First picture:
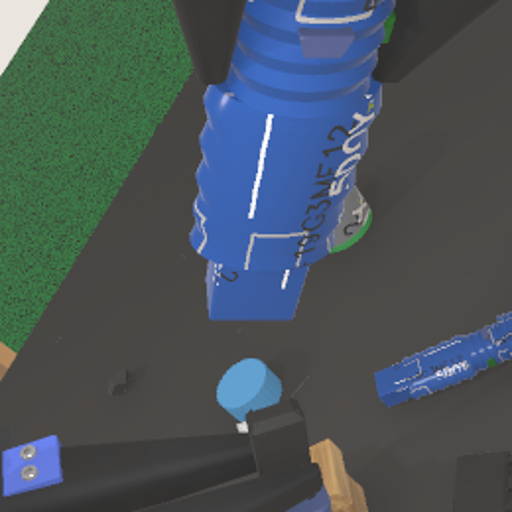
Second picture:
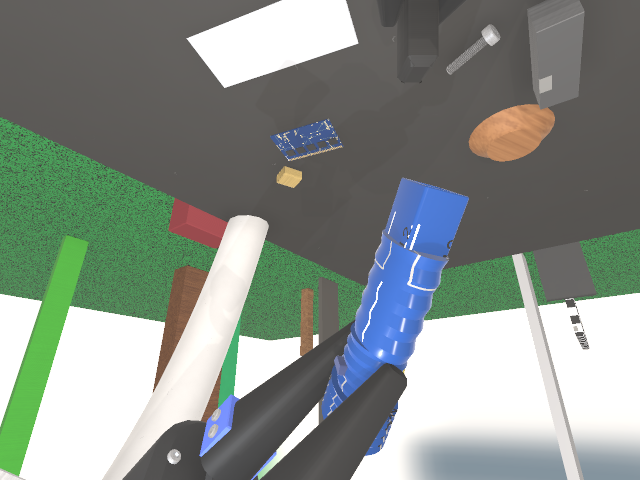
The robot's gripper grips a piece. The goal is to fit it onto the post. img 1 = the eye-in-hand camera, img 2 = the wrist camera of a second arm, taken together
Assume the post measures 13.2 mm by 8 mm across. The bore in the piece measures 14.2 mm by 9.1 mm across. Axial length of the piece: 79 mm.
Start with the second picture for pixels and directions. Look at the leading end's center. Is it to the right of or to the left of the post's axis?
Right
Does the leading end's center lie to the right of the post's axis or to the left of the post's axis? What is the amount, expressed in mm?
4.5 mm right
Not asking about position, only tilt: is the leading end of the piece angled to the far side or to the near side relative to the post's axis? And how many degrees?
9 deg to the near side
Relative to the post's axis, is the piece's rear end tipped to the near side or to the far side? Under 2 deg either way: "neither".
Far side
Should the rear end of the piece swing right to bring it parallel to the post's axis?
Yes
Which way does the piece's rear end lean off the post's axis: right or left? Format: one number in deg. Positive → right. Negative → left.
-18
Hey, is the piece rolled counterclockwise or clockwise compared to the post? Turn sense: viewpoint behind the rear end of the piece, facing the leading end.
Clockwise
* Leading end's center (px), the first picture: x=248, y=298
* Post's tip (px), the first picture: x=273, y=410
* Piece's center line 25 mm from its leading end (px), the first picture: x=269, y=202
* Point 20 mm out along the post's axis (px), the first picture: x=261, y=347
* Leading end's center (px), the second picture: x=433, y=186
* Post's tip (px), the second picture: x=416, y=75
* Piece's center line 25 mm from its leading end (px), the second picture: x=404, y=270
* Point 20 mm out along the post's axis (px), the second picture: x=416, y=149
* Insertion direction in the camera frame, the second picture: [0.00, -1.00, -0.01]
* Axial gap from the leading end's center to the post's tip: 30.1 mm
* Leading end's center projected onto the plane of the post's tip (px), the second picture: x=433, y=75
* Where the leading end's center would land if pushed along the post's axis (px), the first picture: x=267, y=398
